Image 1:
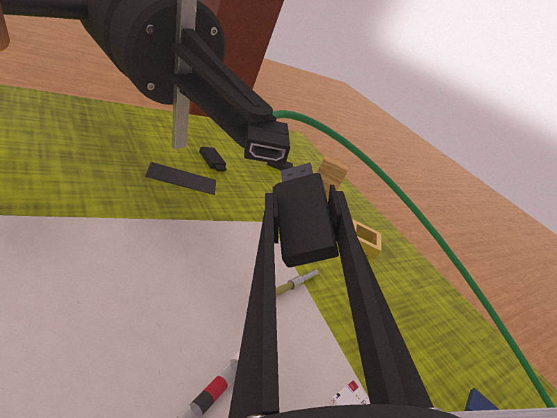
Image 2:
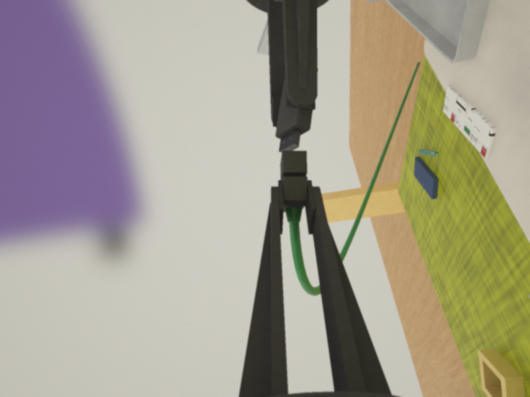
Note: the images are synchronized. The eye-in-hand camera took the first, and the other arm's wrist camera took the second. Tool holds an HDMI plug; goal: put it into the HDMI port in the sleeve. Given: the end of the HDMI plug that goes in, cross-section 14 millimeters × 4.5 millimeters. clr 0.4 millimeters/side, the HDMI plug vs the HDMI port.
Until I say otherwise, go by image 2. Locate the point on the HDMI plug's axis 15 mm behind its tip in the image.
[293, 123]

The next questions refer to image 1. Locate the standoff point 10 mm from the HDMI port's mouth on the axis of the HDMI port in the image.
[267, 164]

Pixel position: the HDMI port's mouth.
[267, 152]

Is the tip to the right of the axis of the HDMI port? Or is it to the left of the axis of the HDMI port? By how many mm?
13.2 mm right

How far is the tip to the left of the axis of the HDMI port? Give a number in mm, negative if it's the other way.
-13.2

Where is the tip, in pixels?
[296, 169]

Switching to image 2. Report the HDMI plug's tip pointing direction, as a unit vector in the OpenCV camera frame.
[-0.16, 0.94, -0.30]

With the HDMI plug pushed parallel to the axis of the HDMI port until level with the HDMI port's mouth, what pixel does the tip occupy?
[289, 167]

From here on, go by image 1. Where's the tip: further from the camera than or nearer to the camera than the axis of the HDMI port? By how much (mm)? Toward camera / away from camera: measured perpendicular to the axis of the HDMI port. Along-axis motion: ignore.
3.8 mm further

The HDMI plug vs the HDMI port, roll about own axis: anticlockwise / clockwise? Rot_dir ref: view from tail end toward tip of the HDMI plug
anticlockwise

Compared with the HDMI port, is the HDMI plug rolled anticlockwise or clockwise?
anticlockwise

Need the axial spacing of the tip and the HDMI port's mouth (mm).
9.7

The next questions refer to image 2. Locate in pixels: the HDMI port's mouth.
[292, 158]

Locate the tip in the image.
[289, 149]

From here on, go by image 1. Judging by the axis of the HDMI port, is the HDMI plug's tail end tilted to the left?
no

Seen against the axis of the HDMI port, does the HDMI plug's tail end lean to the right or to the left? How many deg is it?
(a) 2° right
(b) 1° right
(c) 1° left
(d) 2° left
a

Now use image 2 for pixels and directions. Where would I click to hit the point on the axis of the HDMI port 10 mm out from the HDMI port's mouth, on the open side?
[292, 138]

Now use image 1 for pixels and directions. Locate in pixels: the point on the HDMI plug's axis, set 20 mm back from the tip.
[302, 203]

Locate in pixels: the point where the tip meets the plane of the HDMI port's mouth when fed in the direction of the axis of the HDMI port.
[295, 157]

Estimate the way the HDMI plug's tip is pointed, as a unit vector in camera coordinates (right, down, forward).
[-0.08, -0.79, 0.61]

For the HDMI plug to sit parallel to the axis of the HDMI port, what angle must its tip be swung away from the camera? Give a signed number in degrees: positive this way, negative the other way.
10

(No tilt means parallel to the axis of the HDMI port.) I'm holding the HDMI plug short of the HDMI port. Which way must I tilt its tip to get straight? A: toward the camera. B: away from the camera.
B

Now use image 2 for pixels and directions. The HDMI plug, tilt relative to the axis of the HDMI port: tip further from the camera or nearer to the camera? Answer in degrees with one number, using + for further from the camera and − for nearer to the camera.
-6
